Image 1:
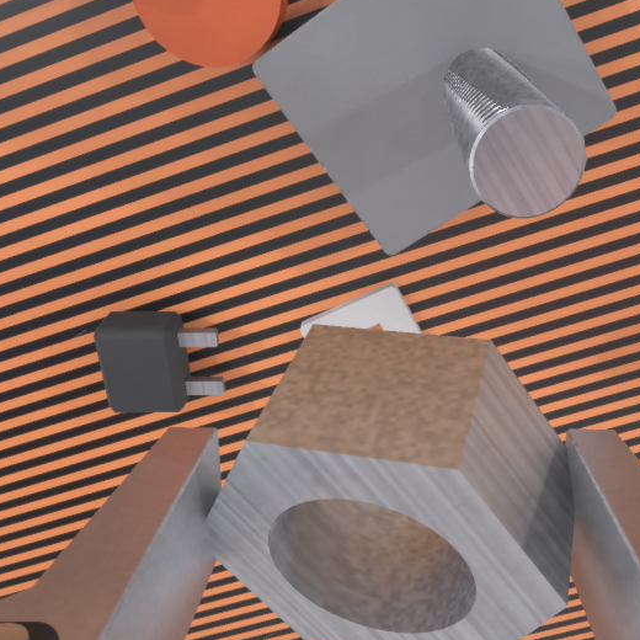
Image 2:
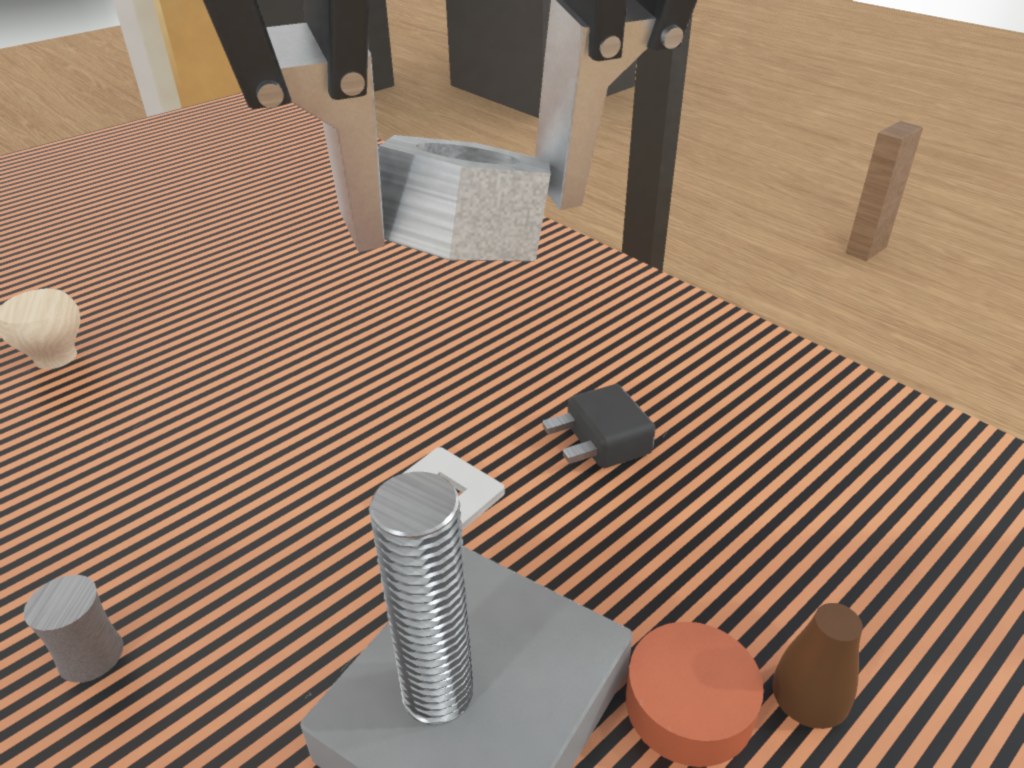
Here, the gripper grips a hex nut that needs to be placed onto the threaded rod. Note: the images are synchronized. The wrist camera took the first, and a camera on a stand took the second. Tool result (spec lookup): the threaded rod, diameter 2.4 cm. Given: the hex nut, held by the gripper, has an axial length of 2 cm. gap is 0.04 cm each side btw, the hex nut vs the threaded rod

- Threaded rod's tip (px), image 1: (527, 164)
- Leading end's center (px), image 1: (412, 442)
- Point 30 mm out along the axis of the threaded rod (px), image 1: (558, 213)
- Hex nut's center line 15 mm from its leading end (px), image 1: (382, 532)
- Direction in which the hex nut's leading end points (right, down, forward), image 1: [0.24, -0.59, 0.77]
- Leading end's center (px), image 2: (457, 238)
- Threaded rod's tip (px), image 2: (414, 500)
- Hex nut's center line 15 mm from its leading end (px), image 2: (465, 176)
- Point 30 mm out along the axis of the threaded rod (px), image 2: (403, 412)
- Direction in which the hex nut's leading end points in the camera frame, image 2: [-0.15, 0.91, 0.38]
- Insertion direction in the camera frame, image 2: [0.01, 0.79, 0.62]
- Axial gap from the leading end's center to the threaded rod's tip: 60.2 mm
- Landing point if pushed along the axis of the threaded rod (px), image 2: (468, 424)
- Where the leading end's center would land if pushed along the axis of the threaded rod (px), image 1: (406, 268)
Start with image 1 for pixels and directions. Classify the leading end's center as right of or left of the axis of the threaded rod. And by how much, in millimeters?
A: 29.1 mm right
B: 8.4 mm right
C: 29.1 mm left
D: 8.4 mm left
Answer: C
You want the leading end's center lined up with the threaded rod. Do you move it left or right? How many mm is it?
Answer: 29.1 mm right
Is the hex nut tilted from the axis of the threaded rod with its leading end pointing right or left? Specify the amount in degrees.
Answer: 17° right
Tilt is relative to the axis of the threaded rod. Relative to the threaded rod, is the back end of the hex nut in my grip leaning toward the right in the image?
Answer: No
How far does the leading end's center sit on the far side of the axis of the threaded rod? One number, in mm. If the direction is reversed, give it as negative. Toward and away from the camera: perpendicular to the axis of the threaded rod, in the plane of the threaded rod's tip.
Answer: 14.8
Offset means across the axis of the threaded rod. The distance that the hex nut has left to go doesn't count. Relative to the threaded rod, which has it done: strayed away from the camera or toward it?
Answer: away
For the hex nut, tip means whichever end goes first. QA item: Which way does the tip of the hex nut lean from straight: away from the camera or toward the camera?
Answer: The tip leans 6° toward the camera.
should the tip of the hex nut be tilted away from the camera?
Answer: yes
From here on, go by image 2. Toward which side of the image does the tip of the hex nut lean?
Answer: Left
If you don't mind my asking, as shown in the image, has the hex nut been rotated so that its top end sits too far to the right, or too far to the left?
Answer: Its top end sits 11° too far to the right.
